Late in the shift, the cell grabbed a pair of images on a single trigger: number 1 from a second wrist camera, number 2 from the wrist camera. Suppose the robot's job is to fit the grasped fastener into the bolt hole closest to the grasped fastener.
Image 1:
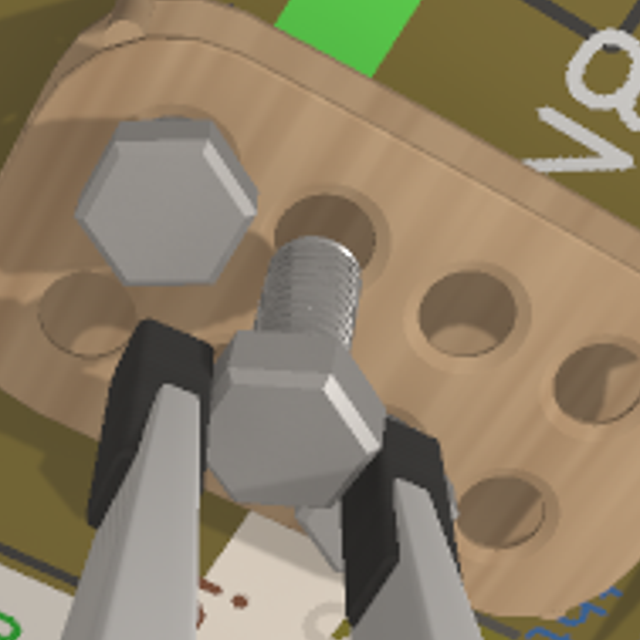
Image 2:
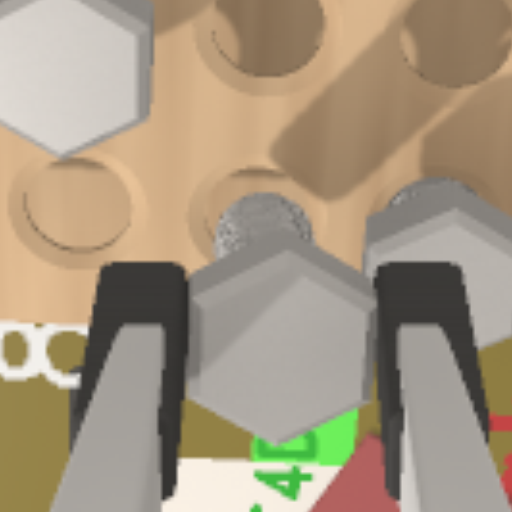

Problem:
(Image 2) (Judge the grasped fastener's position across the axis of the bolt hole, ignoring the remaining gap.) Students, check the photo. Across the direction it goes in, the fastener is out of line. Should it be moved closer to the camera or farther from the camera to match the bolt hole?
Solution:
Farther
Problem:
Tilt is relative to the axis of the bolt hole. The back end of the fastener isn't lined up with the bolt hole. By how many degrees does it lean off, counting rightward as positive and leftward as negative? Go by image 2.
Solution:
+3.6°
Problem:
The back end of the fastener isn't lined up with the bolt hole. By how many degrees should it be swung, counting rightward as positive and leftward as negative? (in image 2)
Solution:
-3.6°
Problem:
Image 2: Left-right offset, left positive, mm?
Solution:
-0.8 mm
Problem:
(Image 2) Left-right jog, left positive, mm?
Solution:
0.8 mm
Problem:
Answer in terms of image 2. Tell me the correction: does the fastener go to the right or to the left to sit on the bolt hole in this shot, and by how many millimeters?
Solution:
To the left, 0.8 millimeters
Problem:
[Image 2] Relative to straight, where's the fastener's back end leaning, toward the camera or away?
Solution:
It's leaning toward the camera.
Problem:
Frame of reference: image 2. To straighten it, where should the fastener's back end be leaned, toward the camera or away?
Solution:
It should be leaned away from the camera.
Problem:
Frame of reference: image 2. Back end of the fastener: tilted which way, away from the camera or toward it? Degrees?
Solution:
Toward the camera, 9.3°
